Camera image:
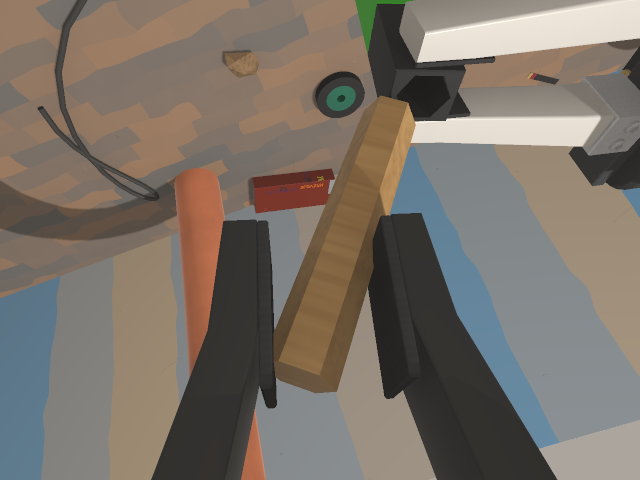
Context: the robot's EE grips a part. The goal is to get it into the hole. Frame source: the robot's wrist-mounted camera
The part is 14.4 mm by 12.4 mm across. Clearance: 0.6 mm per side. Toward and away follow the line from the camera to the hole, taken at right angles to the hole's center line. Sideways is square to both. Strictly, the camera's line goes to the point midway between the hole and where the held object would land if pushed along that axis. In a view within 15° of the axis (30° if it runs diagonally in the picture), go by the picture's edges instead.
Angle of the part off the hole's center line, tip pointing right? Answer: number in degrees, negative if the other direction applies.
20.7
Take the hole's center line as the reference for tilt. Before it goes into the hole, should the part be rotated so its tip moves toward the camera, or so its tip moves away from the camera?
It should be rotated so its tip moves toward the camera.
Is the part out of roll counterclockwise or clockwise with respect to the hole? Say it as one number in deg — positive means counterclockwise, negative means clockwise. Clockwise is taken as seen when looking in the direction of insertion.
0.7
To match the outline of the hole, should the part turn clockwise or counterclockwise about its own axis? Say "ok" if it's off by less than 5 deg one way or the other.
ok
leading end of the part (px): (389, 118)
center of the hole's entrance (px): (422, 97)
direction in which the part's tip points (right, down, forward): [0.31, -0.79, 0.53]
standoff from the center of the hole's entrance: 5.2 mm
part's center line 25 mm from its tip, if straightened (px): (407, 190)
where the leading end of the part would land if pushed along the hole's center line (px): (386, 105)
